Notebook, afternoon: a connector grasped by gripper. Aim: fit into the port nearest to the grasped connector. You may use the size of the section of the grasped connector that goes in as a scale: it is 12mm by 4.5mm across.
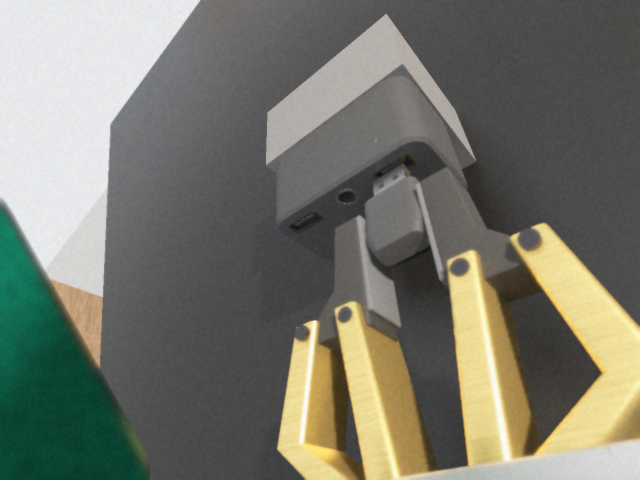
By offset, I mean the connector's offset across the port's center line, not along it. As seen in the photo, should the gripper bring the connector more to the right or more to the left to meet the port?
It should bring it more to the right.
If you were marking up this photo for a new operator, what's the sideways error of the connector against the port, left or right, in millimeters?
Left, 1.9 mm
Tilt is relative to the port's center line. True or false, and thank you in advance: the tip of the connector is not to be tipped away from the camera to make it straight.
True
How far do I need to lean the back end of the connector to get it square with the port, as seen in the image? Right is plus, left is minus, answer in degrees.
1.9°
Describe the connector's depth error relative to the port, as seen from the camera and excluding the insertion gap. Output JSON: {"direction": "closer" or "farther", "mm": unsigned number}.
{"direction": "closer", "mm": 0.8}
